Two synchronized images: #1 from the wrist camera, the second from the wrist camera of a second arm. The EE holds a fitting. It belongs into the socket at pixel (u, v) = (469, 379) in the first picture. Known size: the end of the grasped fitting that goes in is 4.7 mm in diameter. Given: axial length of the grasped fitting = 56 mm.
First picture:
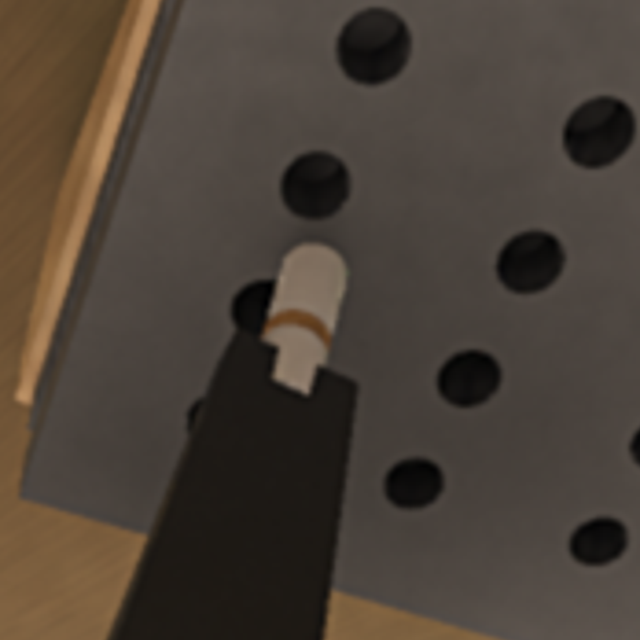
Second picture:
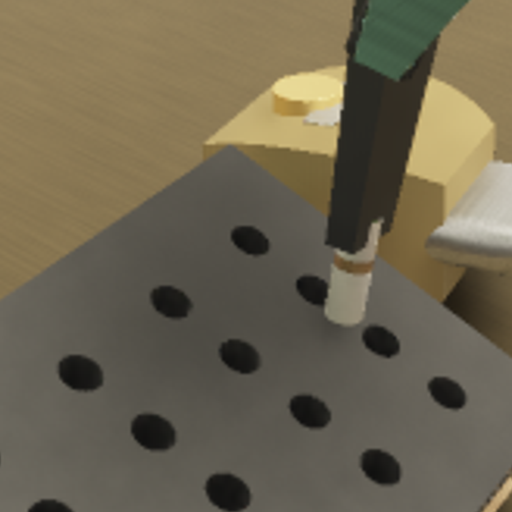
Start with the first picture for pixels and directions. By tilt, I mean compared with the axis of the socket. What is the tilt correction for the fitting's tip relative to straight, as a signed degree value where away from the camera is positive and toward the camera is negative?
+13°
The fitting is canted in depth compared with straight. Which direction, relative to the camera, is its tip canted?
Toward the camera
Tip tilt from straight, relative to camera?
13° toward the camera.
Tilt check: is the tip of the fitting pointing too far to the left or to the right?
right
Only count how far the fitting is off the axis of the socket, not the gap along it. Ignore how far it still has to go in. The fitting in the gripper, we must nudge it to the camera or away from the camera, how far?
Away from the camera, 12.4 mm.
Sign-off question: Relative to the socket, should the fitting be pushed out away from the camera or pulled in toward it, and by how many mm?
Out away from the camera, 12.4 mm
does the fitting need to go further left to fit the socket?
no
